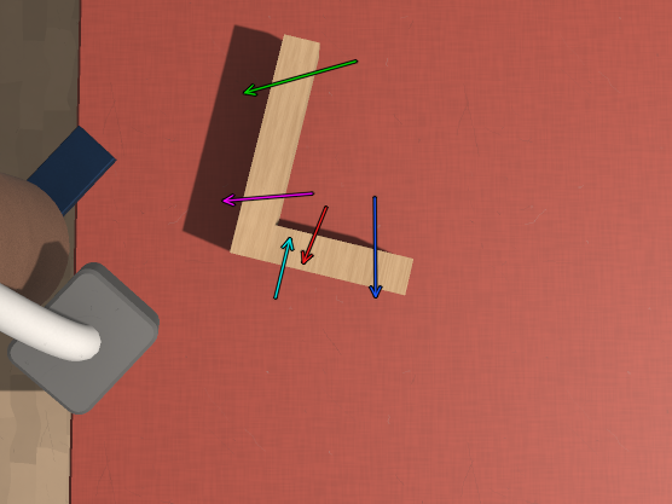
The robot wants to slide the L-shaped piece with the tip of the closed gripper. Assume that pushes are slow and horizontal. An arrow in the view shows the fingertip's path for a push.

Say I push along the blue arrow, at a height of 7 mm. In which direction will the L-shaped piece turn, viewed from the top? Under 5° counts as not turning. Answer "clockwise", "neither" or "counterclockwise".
clockwise
